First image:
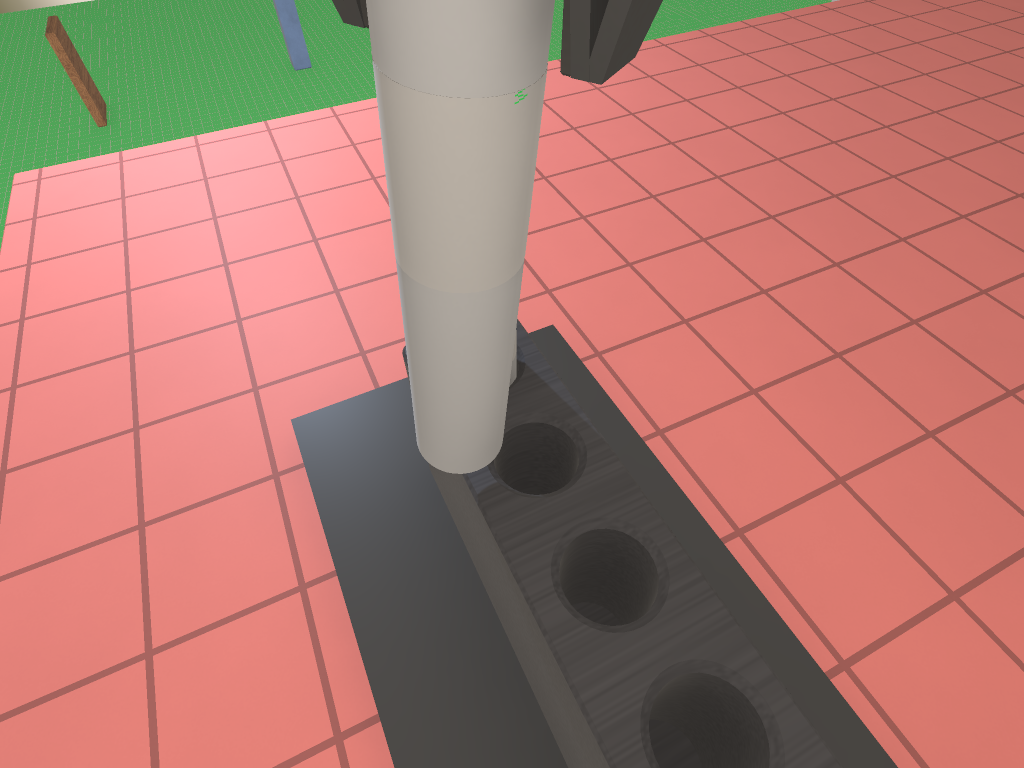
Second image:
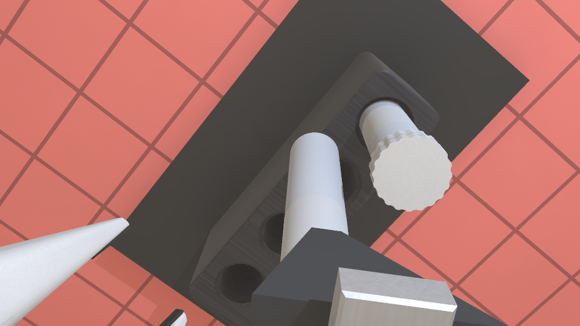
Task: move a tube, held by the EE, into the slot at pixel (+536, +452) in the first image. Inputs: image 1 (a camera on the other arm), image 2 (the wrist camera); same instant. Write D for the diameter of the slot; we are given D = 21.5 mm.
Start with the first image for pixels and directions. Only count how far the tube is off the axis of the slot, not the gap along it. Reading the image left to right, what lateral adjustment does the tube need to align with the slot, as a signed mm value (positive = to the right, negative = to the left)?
+18 mm

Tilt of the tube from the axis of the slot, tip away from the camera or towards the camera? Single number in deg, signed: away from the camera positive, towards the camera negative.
3
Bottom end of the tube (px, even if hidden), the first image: (460, 437)
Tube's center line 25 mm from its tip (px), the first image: (460, 372)
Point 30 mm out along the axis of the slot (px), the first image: (538, 374)
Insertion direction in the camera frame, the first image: [0.01, 0.64, 0.77]
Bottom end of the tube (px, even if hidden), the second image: (314, 154)
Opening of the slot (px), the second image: (333, 182)
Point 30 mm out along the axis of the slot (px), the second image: (337, 209)
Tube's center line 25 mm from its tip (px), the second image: (314, 180)
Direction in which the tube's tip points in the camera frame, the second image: [0.03, -0.40, 0.92]
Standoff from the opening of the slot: 9 mm
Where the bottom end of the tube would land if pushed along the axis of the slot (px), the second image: (314, 148)
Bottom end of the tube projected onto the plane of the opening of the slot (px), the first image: (463, 457)

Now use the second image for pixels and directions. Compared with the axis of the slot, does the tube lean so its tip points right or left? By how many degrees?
1° right
